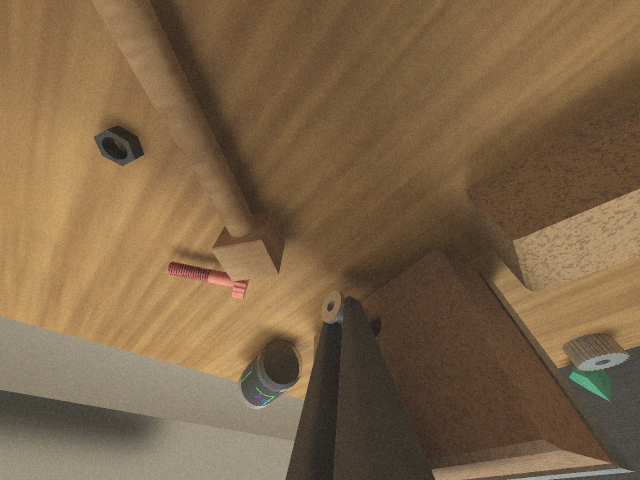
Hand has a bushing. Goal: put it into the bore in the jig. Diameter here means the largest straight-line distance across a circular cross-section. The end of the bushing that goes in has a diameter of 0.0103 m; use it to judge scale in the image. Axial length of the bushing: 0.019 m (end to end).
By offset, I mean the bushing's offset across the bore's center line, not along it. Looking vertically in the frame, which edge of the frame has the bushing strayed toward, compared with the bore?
The top edge

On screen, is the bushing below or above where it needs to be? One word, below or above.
above
